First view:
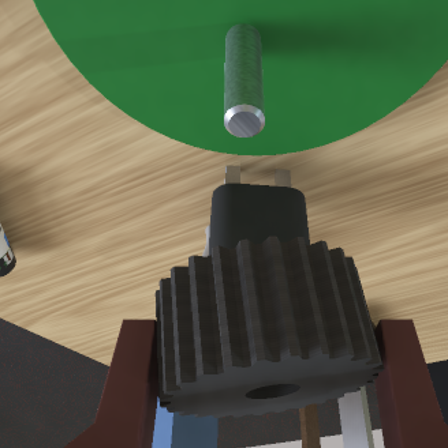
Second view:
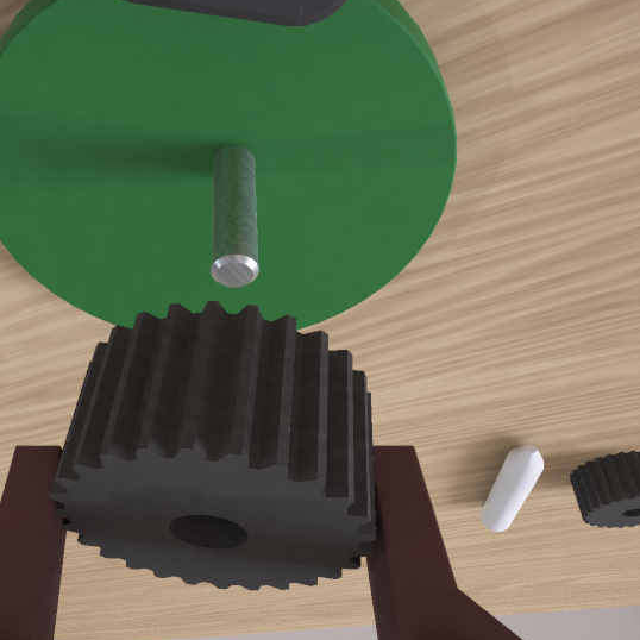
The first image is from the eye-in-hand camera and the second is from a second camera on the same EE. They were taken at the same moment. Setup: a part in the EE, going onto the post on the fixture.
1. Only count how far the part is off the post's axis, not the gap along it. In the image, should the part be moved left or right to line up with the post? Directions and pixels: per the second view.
Right
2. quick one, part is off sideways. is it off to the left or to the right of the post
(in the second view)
to the left
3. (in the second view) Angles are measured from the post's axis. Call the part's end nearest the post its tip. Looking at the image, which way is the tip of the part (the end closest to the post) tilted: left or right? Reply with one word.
right
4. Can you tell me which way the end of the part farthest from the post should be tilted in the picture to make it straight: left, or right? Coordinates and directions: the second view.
Right
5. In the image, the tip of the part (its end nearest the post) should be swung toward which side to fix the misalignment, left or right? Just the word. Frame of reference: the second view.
left
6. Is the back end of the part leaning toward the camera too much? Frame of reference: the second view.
Yes
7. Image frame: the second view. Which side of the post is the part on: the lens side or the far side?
the lens side
